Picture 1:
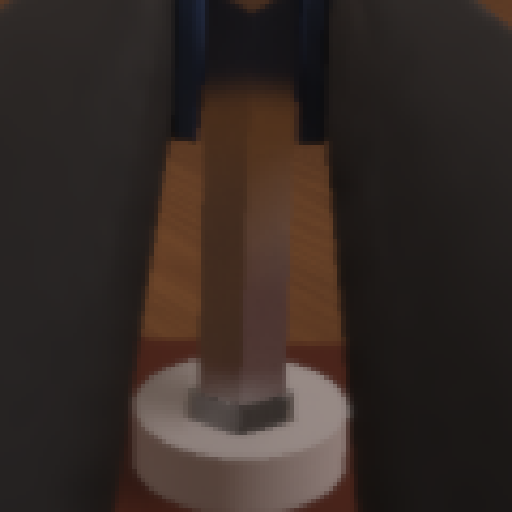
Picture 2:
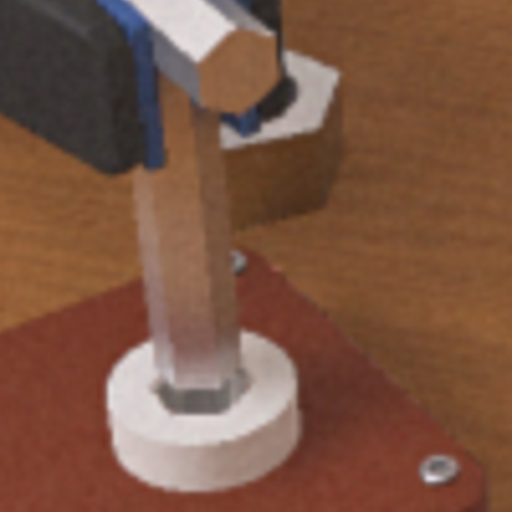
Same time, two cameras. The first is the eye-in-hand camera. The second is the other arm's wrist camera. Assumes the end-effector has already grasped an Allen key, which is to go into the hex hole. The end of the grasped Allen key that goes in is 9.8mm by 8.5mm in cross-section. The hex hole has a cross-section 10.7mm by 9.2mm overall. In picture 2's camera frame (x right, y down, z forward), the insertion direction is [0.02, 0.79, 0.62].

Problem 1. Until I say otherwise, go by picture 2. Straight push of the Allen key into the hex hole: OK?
Yes. It's lined up and straight, so slide it straight in.
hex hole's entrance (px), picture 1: [240, 405]
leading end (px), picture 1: [241, 386]
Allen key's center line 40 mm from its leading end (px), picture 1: [251, 13]
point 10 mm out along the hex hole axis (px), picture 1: [243, 319]
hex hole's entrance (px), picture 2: [201, 384]
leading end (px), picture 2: [199, 369]
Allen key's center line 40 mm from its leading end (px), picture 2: [165, 59]
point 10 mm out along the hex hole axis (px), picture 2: [192, 313]
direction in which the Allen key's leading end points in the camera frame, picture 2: [0.01, 0.78, 0.62]
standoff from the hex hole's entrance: 2.2 mm
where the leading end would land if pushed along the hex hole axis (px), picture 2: [201, 384]
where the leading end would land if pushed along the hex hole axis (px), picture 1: [241, 404]
